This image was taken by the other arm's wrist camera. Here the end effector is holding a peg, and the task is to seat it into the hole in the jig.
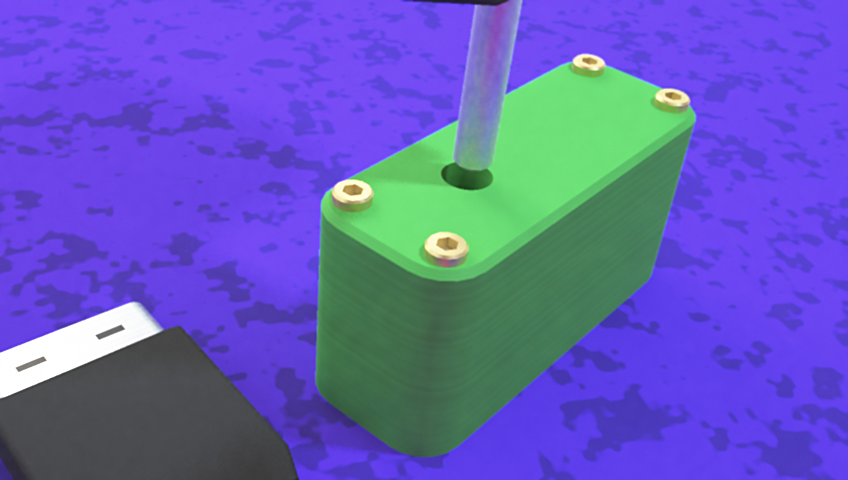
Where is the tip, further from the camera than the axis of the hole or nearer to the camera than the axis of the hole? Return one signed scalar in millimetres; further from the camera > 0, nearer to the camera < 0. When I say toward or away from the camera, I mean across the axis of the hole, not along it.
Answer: -0.4
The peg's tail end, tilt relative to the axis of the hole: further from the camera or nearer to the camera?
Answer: Nearer
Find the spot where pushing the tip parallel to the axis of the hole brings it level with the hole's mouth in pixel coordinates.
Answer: [470, 177]
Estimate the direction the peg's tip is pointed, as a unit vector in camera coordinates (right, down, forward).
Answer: [-0.11, 0.78, 0.62]
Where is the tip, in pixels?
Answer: [472, 164]
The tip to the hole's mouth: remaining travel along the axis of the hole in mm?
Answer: 2.4 mm
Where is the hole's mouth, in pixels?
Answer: [467, 175]
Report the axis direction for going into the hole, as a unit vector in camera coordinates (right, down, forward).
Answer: [-0.09, 0.80, 0.59]
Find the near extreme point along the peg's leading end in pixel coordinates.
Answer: [471, 171]
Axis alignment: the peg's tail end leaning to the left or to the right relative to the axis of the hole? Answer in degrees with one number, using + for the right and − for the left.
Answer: 1
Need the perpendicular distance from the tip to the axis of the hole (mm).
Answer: 0.7 mm
